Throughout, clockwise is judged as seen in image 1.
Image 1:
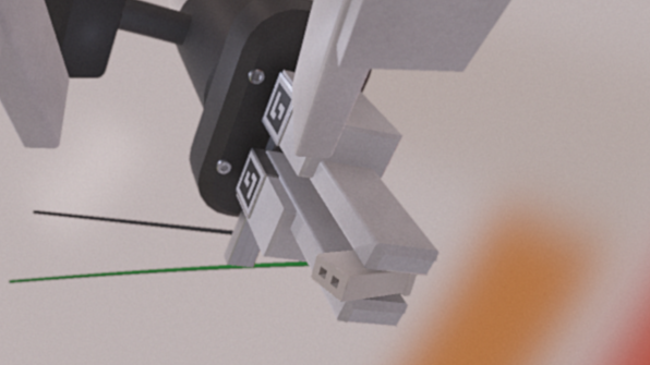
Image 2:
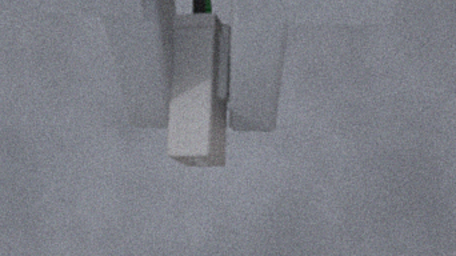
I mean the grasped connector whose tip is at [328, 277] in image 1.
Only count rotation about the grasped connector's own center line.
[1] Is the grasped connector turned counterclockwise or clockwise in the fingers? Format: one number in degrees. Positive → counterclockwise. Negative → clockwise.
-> 12
